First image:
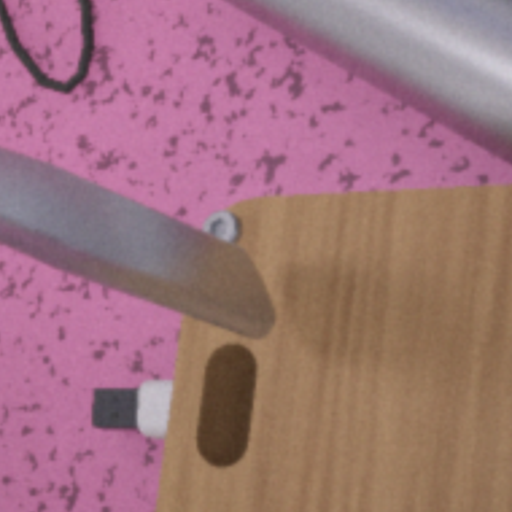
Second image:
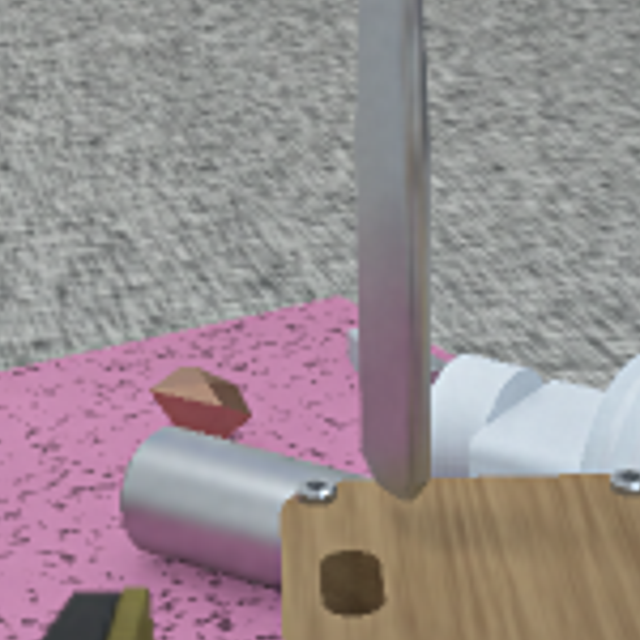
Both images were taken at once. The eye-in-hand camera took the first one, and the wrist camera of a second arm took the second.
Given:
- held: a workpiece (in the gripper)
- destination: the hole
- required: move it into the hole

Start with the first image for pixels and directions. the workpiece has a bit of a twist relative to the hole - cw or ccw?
ccw
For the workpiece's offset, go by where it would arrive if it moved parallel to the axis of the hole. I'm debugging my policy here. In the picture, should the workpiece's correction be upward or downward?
Downward
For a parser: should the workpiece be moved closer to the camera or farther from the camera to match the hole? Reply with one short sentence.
It should be moved farther from the camera.
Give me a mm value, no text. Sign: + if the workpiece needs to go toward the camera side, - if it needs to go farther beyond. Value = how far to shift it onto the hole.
-3.2
